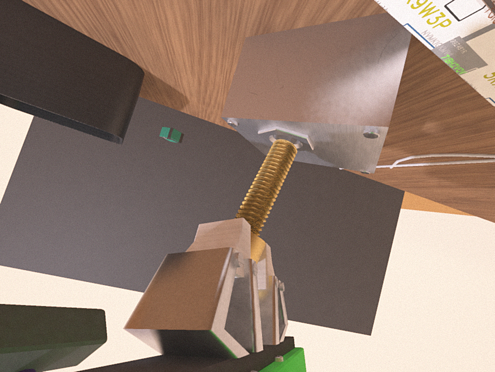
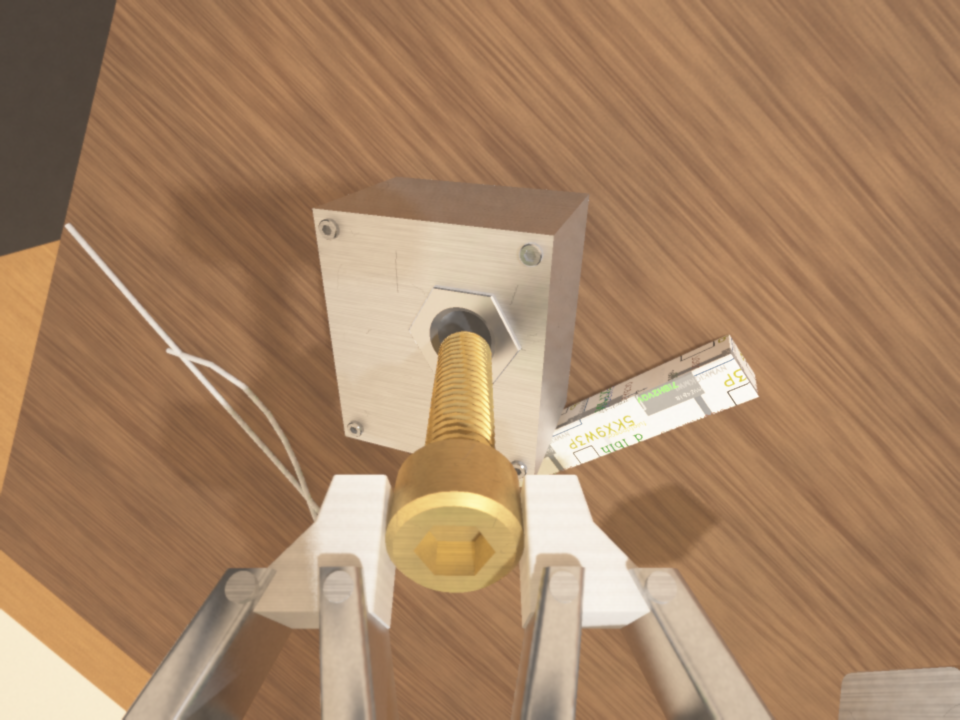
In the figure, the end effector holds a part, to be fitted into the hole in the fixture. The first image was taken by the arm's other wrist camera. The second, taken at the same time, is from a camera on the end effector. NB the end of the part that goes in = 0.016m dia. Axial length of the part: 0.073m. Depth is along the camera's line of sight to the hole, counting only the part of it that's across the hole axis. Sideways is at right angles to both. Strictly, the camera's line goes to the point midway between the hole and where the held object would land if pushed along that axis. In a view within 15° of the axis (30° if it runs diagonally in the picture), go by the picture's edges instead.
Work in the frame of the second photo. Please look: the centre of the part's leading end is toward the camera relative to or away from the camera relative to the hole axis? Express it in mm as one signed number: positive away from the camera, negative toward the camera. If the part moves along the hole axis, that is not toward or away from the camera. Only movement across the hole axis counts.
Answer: 0.1

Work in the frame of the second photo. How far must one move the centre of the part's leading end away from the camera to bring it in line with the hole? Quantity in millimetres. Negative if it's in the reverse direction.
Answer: -0.1

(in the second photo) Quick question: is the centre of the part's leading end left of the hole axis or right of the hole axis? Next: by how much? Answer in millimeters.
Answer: 3.4 mm right

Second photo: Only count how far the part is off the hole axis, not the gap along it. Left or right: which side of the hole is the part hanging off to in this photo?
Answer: right

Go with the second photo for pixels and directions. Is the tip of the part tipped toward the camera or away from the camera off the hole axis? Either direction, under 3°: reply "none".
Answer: Away

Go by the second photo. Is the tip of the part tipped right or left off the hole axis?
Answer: Left

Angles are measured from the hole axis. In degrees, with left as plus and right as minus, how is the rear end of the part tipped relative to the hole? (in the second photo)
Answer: -16°

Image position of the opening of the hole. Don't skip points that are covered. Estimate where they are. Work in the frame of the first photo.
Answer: (285, 142)

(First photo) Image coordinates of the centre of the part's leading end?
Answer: (285, 147)

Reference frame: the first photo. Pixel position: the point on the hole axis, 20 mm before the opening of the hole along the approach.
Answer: (276, 172)

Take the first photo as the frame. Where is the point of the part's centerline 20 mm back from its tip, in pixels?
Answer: (272, 174)

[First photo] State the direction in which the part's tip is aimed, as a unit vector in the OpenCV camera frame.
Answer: [0.44, -0.83, 0.36]

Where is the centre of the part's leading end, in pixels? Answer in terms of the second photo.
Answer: (464, 354)

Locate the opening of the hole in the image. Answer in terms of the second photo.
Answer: (461, 340)

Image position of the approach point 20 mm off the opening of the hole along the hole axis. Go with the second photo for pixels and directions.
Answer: (434, 371)

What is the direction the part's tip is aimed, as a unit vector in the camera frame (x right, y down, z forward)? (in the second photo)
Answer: [0.00, -0.48, 0.88]

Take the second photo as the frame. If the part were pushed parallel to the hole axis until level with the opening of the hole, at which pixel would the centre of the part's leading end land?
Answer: (470, 347)

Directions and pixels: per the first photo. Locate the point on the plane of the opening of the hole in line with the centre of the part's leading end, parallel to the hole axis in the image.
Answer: (287, 140)

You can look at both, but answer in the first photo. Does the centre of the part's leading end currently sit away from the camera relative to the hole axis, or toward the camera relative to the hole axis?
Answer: Toward

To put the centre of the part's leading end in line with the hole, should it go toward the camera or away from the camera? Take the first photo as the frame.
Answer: Away
